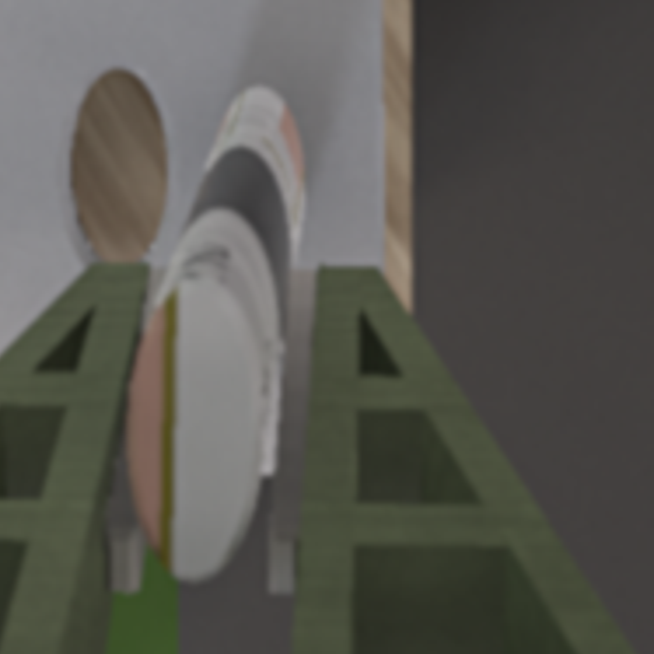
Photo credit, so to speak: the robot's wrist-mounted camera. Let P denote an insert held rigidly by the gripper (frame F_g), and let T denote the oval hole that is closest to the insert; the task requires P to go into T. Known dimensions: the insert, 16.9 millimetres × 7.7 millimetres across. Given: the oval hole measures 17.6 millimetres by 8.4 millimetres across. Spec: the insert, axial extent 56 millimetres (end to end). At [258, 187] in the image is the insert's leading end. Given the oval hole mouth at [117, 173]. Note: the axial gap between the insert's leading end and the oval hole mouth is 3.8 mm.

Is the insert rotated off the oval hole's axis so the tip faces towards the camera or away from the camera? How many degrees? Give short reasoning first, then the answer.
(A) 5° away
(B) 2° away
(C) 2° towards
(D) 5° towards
If it were straight, the insert would be seen about 19° from end-on
It's seen about 14° from end-on
Its tail end leans 19 - 14 = 5° towards the camera, so its tip points away from the camera
Final answer: A

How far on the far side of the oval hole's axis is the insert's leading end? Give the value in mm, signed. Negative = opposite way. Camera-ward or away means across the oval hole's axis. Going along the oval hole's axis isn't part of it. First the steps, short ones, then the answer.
Tip at [258, 187], oval hole at [117, 173]
Gap along the axis ≈ 3.8 mm
Pushed straight in, it lands at [260, 172]
Its miss has a component of 38.0 px towards the camera
Scale that way ≈ 11.62 px/mm
Offset = 38.0 / 11.62 = 3.3 mm
Final answer: -3.3

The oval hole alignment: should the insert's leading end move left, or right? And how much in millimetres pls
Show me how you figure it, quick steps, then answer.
Tip at [258, 187], oval hole at [117, 173]
Gap along the axis ≈ 3.8 mm
Pushed straight in, it lands at [260, 172]
Its miss has a component of 137.5 px right
Scale that way ≈ 11.79 px/mm
Offset = 137.5 / 11.79 = 11.7 mm
Final answer: Left, 11.7 mm

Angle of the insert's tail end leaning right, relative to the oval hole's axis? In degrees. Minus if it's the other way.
-2
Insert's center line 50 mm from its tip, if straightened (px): [207, 476]
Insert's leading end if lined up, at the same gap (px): [112, 188]
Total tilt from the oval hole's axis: 5°
